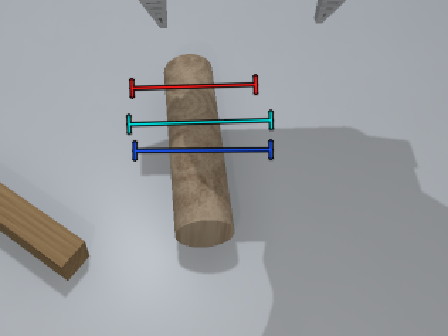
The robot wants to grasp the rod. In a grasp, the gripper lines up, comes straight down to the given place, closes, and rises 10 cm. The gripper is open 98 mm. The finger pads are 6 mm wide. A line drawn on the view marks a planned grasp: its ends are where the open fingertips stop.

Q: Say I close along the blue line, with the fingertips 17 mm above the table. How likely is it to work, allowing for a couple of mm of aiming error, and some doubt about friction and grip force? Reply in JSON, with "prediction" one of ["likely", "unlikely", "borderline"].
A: {"prediction": "likely"}
